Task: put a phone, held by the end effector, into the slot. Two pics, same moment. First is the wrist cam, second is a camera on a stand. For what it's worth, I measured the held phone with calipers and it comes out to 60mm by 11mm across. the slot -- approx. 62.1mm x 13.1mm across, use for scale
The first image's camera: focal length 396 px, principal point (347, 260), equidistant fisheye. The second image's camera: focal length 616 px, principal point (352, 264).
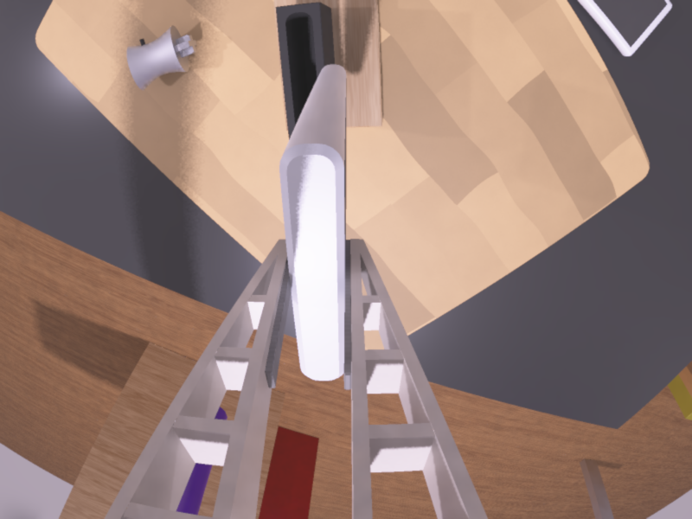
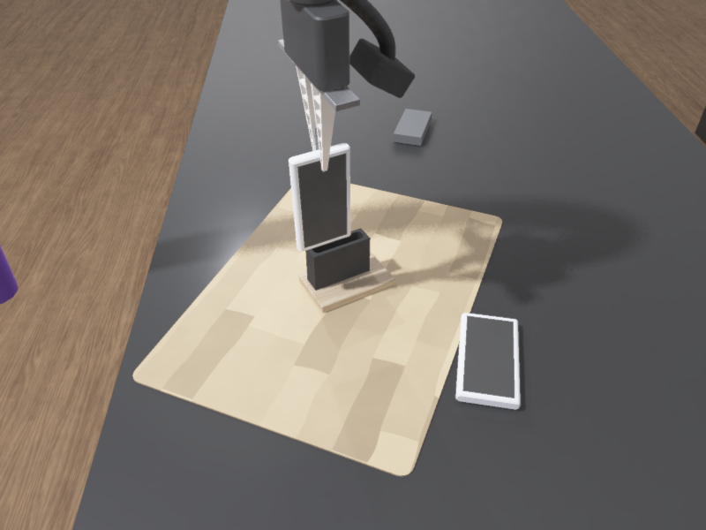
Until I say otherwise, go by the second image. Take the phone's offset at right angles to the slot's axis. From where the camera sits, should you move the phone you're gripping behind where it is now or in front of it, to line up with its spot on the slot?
Behind
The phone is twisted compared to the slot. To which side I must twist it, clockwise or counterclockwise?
Counterclockwise
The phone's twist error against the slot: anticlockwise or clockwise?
The twist error is clockwise.
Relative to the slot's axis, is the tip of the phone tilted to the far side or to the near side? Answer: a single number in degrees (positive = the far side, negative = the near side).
4
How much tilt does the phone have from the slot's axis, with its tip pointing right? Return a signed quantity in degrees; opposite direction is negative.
1
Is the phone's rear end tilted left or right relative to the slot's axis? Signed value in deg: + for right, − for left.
-1
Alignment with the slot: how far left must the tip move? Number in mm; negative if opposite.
-14.9
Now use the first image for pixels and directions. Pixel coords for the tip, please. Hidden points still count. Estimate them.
(334, 129)
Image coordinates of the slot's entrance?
(303, 74)
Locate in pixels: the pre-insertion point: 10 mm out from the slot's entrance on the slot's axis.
(299, 76)
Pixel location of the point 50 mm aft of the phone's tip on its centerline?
(329, 171)
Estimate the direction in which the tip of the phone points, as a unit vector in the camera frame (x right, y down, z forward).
[0.00, -0.57, 0.82]
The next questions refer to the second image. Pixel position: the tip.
(324, 241)
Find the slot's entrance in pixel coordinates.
(338, 242)
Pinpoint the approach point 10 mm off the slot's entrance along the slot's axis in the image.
(338, 235)
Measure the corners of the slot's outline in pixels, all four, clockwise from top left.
(310, 247), (359, 230), (365, 236), (315, 254)
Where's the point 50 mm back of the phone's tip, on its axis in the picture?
(322, 204)
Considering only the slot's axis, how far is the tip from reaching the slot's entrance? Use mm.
21.1 mm
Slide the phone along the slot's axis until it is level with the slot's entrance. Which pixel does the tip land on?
(324, 256)
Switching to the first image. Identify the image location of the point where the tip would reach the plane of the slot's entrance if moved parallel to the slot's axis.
(338, 119)
